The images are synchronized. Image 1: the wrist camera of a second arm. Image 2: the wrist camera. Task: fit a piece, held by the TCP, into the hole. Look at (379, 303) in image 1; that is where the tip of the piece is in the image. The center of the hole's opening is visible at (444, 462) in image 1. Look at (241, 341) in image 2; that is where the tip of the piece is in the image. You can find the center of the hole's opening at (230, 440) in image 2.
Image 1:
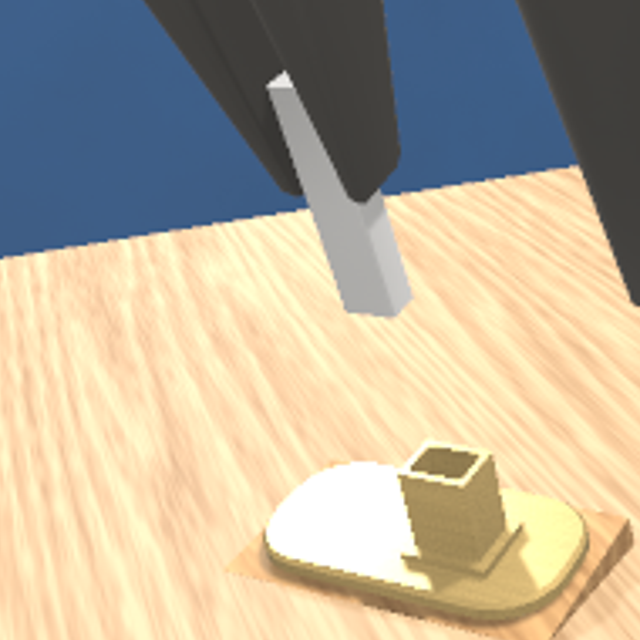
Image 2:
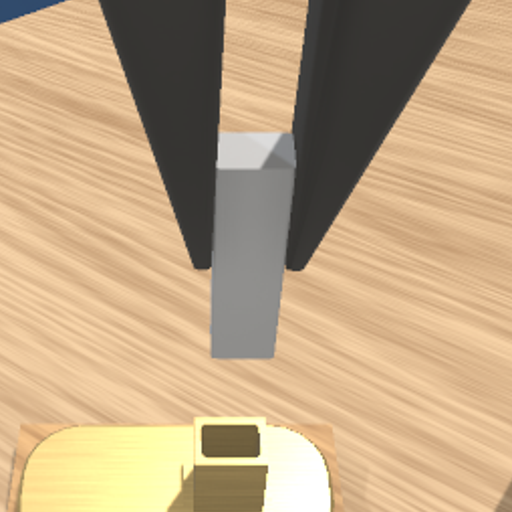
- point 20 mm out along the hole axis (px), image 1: (422, 364)
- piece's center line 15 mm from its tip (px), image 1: (352, 222)
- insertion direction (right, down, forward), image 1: [0.11, 0.87, 0.48]
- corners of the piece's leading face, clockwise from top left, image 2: (210, 325), (272, 325), (274, 358), (210, 358)
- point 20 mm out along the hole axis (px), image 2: (235, 371)
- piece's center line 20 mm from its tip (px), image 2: (247, 254)
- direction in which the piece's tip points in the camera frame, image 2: [0.01, 0.66, 0.75]
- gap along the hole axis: 36 mm
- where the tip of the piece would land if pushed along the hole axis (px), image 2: (232, 473)
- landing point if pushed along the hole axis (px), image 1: (423, 486)
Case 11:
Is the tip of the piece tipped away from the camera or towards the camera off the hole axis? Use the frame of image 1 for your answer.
away
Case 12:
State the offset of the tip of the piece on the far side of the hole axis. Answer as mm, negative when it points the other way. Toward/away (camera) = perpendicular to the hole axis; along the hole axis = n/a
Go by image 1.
-5
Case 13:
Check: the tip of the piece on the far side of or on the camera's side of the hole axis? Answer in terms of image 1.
camera's side
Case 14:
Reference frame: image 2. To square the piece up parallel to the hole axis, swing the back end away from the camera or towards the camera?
away
